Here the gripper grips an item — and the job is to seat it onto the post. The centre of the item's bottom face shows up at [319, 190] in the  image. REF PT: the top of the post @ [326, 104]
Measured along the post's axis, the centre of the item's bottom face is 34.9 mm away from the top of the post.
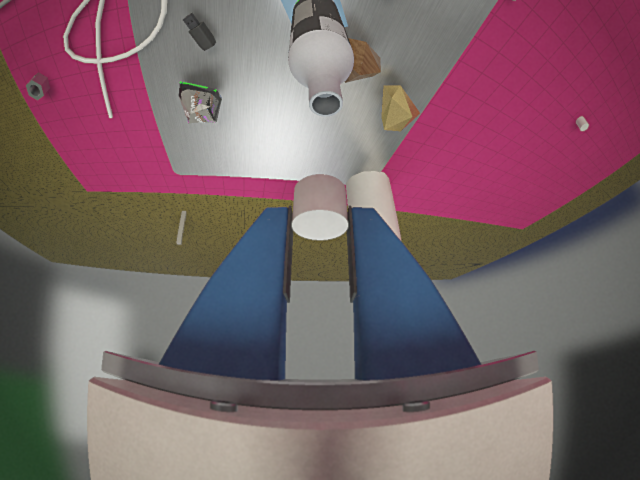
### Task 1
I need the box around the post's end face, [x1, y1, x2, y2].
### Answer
[308, 91, 343, 117]
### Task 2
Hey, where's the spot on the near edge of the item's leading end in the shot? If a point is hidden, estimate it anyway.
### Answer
[318, 173]
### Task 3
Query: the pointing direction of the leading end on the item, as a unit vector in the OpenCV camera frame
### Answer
[0.00, -0.88, 0.48]
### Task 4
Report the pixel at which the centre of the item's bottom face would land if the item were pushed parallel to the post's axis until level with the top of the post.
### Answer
[315, 118]
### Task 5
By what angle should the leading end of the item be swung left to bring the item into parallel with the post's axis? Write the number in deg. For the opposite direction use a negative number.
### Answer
2
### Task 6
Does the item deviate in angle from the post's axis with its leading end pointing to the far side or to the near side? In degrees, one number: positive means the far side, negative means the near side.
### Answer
7
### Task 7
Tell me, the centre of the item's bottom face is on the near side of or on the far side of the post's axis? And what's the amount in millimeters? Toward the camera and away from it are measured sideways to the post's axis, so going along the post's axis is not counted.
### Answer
Far side, 7 mm
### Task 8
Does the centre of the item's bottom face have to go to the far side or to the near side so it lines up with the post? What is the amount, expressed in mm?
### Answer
Near side, 7 mm
